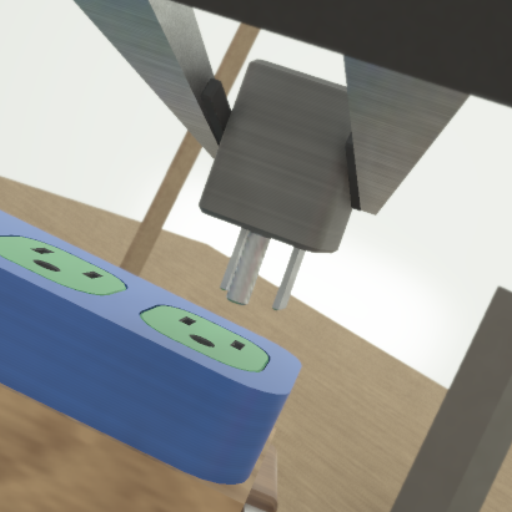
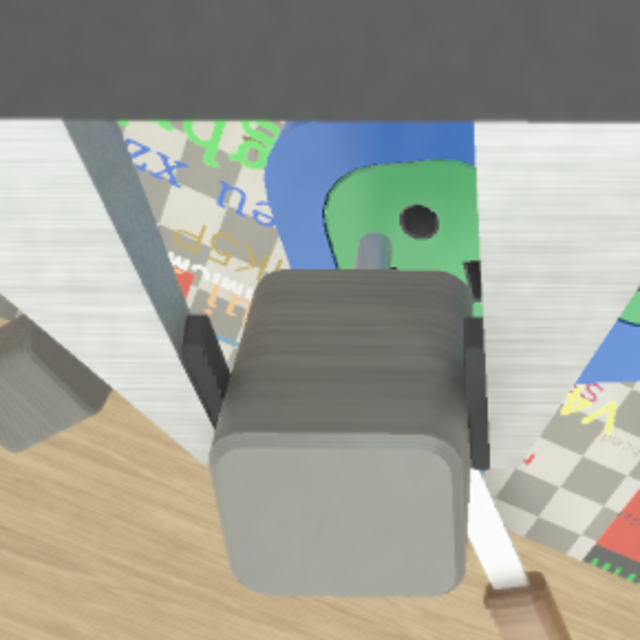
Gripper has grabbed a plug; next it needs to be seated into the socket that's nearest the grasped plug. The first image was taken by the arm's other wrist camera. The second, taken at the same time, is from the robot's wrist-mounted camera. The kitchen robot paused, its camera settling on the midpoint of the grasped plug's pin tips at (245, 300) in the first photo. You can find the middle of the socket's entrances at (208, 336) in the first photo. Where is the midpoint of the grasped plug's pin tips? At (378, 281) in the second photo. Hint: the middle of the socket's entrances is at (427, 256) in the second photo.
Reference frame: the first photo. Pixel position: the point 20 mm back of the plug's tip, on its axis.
(276, 213)
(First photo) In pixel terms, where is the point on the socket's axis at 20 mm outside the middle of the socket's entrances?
(247, 255)
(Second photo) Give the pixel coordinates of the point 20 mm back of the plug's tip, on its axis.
(365, 368)
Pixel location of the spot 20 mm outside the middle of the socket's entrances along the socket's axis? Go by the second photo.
(403, 338)
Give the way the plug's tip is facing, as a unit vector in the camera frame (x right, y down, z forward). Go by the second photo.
[0.02, -0.68, 0.73]
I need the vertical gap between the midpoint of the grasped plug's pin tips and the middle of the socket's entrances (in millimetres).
11 mm
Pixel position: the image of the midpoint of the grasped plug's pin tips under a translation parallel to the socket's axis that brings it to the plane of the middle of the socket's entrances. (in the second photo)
(393, 236)
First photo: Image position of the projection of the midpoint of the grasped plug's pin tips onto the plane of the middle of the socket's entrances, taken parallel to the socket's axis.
(222, 347)
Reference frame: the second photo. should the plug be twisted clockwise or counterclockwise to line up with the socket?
counterclockwise
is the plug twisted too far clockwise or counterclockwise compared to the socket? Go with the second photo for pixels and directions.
clockwise
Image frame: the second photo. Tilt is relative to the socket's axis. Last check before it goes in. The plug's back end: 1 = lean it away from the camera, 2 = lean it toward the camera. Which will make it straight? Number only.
1
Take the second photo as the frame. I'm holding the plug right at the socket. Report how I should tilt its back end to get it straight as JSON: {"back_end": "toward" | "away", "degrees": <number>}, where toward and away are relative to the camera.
{"back_end": "away", "degrees": 3}
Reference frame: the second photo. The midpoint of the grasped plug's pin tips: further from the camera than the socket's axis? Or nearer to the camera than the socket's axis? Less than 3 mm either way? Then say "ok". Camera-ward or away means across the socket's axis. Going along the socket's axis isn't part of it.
ok
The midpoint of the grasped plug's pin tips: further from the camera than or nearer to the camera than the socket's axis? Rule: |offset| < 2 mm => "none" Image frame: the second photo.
none
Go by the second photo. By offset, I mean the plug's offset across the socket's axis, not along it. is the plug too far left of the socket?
yes
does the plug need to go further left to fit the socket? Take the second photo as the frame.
no
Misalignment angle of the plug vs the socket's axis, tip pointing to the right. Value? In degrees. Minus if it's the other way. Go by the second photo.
-6
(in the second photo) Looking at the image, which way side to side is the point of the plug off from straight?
Left
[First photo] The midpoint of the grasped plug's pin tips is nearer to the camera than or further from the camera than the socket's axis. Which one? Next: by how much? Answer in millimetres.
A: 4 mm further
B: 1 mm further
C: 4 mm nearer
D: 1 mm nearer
C
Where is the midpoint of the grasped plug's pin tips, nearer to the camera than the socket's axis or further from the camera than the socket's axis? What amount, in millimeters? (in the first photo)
Nearer, 4 mm
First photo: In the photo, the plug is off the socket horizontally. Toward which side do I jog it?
The left side
